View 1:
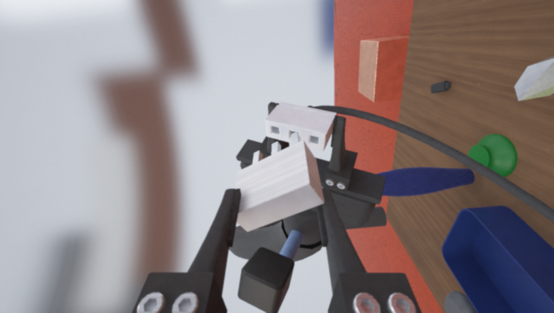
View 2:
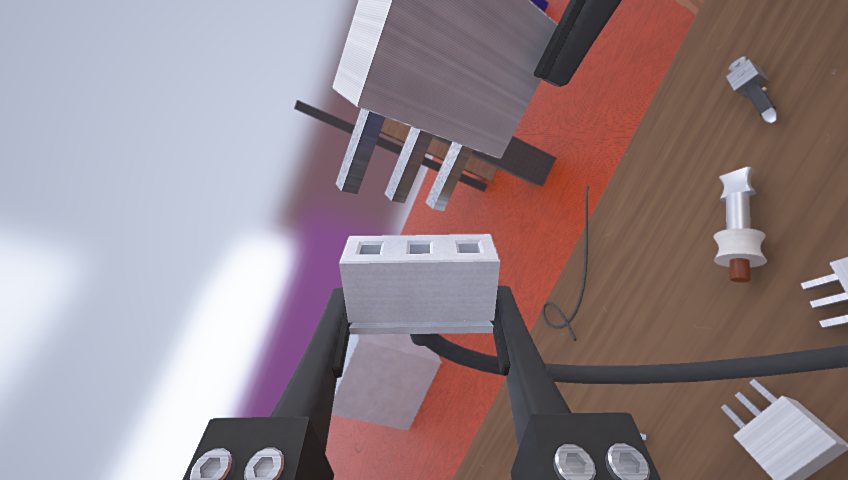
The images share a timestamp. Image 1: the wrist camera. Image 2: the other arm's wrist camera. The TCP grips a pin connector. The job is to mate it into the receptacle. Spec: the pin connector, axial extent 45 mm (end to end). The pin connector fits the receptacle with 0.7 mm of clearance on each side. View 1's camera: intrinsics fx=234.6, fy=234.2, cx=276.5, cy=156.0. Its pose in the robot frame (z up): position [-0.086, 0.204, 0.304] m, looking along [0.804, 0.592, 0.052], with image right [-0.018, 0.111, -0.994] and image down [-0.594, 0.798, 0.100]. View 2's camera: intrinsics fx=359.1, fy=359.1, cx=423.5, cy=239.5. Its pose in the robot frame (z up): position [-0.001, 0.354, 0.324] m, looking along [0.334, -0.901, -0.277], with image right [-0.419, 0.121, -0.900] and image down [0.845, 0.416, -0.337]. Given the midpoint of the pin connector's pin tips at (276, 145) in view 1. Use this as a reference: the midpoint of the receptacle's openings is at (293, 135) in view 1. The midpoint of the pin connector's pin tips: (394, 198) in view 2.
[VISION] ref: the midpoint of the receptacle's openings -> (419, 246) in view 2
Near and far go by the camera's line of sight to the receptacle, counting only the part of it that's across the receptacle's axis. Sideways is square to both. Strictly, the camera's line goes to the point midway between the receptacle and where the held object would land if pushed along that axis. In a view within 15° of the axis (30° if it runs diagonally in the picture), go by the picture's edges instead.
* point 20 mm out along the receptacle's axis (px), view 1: (279, 157)
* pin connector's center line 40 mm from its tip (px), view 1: (275, 200)
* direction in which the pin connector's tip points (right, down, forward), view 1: [0.01, -0.62, 0.79]
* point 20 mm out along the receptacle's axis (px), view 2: (417, 166)
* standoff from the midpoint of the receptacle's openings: 12 mm
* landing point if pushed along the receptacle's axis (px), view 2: (397, 245)
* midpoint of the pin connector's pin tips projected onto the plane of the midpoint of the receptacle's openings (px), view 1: (285, 132)
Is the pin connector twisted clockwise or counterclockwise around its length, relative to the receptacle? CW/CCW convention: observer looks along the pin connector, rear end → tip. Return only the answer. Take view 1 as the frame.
counterclockwise
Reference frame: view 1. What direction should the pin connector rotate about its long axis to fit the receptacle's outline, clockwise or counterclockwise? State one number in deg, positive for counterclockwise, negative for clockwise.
-31
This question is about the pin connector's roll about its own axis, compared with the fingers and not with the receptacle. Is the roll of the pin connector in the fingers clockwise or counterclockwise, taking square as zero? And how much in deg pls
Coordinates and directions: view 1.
counterclockwise, 31°
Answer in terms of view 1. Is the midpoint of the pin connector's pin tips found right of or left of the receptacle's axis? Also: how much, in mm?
left, 5 mm
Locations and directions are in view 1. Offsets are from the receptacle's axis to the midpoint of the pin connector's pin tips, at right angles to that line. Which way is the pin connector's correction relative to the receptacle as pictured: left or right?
Right
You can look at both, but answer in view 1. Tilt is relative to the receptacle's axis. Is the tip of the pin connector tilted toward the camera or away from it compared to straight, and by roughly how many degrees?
Away from the camera, 16°
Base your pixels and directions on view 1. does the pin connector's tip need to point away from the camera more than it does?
no
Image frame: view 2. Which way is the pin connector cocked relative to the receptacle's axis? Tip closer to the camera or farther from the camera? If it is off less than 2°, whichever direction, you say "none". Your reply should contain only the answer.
closer
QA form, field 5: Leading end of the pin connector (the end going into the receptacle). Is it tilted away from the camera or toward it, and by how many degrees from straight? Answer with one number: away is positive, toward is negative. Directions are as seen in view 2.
-4°
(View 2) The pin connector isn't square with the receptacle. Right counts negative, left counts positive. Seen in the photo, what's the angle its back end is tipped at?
-24°
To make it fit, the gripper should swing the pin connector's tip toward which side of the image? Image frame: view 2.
Right
